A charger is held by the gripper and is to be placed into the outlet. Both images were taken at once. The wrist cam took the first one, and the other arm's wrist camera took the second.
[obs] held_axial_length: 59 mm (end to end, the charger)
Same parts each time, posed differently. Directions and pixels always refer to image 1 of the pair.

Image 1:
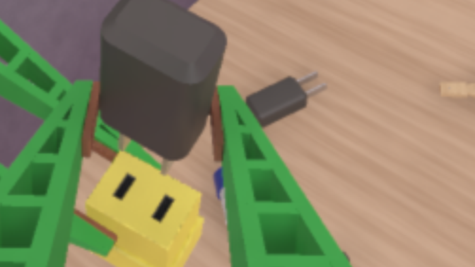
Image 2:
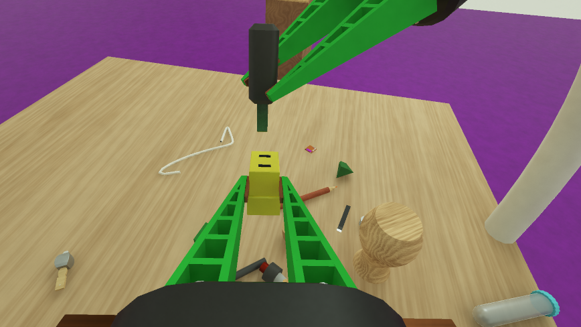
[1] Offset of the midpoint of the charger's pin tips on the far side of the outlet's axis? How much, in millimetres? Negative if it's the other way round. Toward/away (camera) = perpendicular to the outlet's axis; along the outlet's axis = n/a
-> +1.7
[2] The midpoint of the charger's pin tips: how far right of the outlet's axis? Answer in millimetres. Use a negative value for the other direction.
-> +0.8
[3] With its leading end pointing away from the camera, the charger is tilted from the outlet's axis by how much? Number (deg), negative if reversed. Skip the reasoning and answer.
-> +2
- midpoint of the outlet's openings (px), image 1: (143, 197)
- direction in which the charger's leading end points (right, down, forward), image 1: [-0.10, 0.59, 0.80]

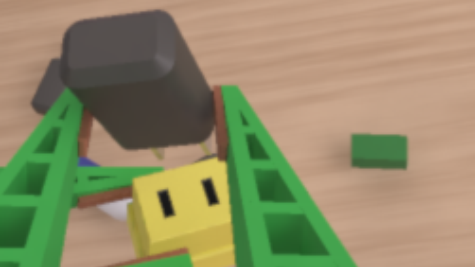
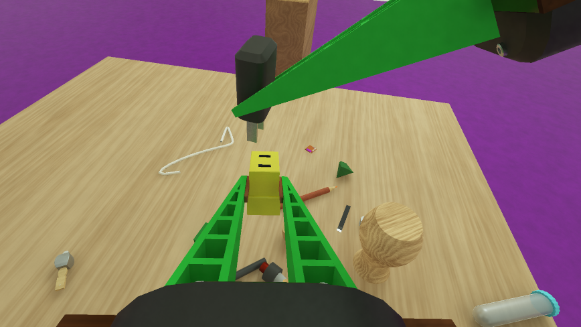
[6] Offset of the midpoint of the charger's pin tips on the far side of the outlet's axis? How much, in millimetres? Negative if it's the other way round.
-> +5.7
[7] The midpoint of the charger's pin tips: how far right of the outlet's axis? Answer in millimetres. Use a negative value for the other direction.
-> -2.3
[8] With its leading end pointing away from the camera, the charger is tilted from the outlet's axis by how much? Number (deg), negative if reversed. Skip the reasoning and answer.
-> +8
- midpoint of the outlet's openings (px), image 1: (188, 197)
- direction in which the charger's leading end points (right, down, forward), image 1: [0.24, 0.51, 0.83]
